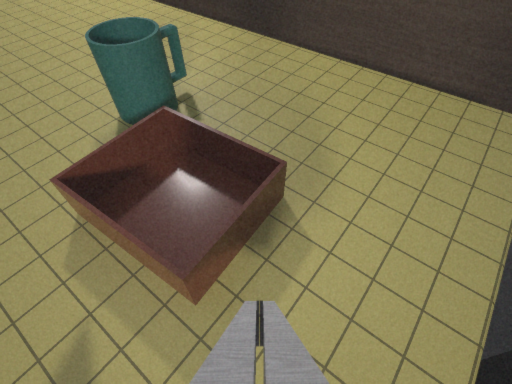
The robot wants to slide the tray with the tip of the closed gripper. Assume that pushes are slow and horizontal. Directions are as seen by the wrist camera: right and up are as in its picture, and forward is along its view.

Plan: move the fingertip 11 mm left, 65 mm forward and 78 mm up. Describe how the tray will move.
It slides, and turns counterclockwise by about 15° (seen from above).

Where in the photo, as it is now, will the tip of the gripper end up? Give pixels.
(245, 184)

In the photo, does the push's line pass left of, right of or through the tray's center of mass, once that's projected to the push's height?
Right of it
